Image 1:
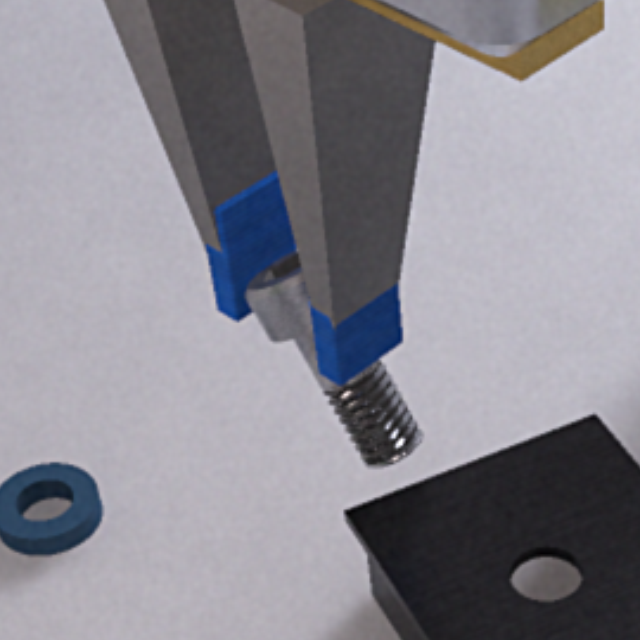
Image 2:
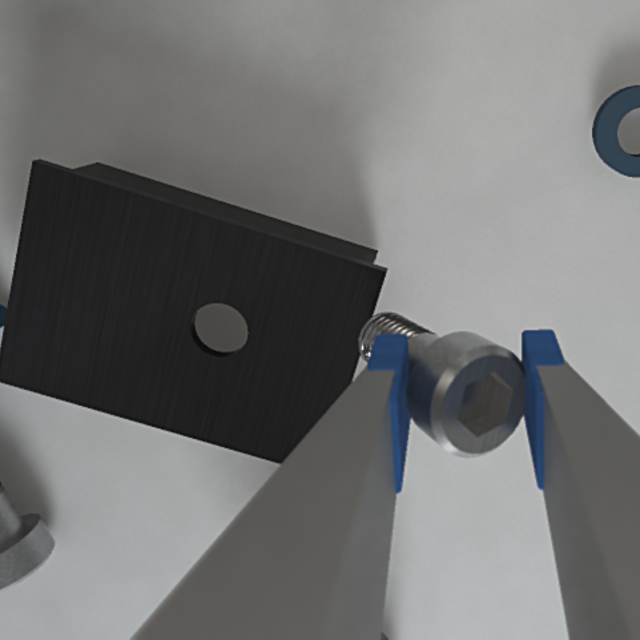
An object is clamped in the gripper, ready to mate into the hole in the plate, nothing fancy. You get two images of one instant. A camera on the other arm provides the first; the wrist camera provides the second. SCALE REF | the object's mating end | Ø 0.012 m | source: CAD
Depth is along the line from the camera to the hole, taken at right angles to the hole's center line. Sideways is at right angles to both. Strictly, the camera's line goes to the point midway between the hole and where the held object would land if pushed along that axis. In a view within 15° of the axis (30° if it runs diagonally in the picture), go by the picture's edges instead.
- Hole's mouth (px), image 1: (546, 573)
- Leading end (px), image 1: (394, 451)
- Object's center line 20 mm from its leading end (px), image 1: (340, 354)
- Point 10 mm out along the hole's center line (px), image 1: (545, 532)
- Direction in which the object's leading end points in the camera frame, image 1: [0.42, 0.81, 0.41]
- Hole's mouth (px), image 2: (219, 330)
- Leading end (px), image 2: (384, 338)
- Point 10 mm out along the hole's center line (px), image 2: (202, 349)
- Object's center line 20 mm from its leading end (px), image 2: (431, 369)
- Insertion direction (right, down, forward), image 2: [0.01, -0.25, 0.97]
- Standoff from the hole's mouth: 5.6 mm
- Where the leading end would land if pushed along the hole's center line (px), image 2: (386, 328)
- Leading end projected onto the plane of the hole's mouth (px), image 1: (397, 473)
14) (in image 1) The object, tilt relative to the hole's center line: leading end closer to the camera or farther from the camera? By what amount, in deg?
21 degrees closer
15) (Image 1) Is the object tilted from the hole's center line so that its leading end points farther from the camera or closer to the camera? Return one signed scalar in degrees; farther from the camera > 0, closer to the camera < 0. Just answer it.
-21
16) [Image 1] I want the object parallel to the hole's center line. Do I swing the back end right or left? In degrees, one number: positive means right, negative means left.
23
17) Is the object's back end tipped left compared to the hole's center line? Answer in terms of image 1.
Yes
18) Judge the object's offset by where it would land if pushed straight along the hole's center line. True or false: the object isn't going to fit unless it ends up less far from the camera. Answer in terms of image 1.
True
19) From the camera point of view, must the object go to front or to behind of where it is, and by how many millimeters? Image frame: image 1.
To front, 25.7 mm
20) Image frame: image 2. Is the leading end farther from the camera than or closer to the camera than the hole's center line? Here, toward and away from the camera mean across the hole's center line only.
Closer
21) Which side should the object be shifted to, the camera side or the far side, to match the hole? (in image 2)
The far side, 18.8 mm.
